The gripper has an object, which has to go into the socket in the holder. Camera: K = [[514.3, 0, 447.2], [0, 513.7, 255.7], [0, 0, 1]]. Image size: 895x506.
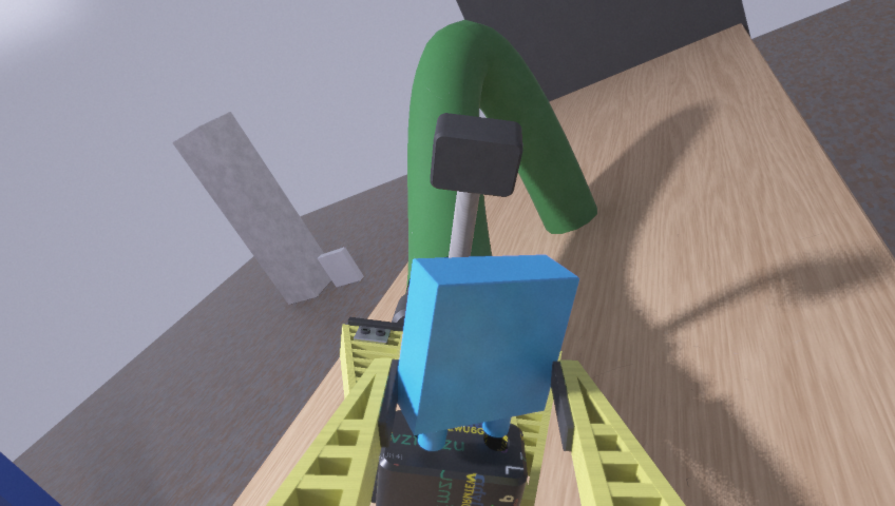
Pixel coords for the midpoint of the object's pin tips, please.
(464, 436)

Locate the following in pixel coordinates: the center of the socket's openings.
(461, 436)

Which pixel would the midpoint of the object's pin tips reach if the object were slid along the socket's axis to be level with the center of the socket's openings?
(463, 442)

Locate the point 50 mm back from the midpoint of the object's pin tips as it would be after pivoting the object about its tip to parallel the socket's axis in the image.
(489, 296)

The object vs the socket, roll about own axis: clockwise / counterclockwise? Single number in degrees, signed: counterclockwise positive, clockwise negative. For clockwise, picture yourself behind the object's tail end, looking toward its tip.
26.3

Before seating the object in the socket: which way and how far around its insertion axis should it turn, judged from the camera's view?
clockwise 26.3°

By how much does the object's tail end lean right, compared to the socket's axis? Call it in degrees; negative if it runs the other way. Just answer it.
1.0

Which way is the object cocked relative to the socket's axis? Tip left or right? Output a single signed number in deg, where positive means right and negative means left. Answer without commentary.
-1.0

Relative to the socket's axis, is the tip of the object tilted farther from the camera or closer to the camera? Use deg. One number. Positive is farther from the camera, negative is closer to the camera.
-6.2

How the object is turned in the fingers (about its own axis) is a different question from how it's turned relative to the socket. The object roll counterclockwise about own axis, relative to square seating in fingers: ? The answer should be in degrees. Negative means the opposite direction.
27.2

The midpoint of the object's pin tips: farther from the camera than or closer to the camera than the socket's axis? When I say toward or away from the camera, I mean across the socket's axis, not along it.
closer
